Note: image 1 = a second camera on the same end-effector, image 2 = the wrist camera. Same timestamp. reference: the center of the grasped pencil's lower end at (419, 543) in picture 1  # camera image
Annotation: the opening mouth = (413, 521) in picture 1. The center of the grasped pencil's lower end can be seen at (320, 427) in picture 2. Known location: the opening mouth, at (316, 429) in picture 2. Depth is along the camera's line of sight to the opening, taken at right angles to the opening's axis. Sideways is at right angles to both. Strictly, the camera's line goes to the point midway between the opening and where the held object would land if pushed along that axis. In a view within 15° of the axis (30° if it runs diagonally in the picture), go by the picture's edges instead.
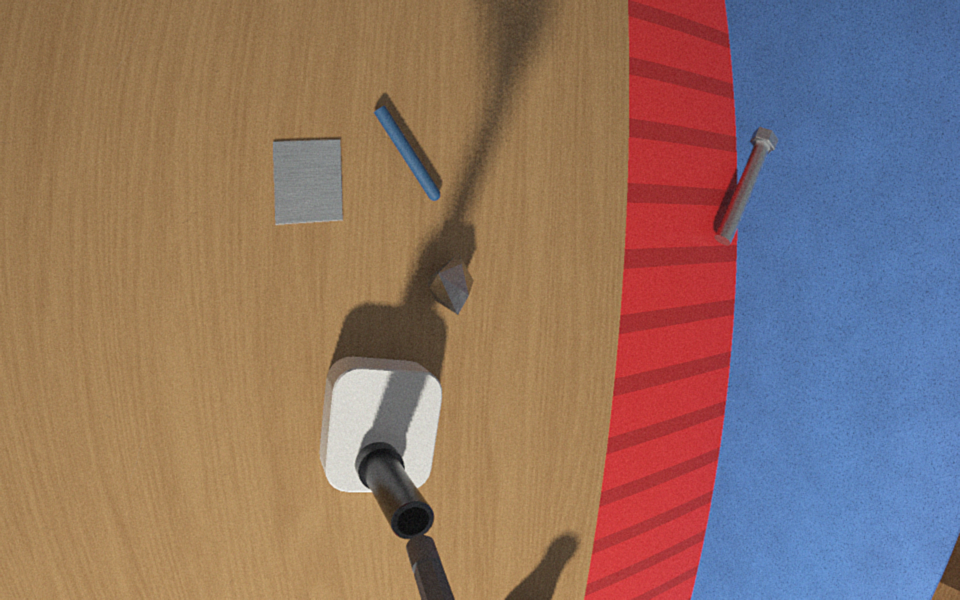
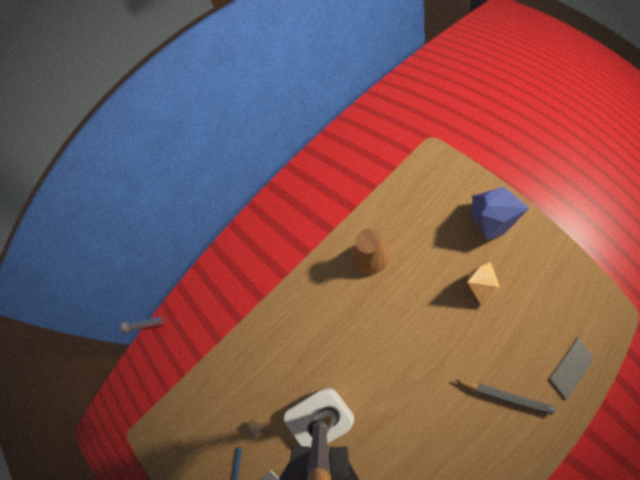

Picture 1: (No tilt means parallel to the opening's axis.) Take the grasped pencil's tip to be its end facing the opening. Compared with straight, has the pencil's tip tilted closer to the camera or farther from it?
Closer to the camera.
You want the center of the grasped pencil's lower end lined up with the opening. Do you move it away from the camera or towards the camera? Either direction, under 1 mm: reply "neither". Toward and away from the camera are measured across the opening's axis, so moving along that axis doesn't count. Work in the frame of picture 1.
Towards
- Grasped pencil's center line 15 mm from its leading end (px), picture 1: (430, 576)
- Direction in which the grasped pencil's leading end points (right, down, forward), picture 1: [-0.31, -0.36, 0.88]
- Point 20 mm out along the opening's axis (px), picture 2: (309, 437)
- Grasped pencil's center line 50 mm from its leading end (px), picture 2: (319, 446)
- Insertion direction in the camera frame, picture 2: [0.23, 0.38, 0.90]
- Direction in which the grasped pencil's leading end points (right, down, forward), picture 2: [0.00, 0.45, 0.89]
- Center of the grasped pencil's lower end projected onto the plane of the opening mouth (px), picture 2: (322, 425)
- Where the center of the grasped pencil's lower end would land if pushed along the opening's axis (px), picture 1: (413, 534)
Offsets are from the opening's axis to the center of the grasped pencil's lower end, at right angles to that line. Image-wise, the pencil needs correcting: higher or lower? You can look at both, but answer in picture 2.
Lower
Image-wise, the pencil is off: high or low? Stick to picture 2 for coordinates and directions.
High
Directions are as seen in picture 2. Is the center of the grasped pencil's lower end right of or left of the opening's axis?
Right
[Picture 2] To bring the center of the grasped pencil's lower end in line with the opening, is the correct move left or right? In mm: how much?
Left, 3.7 mm
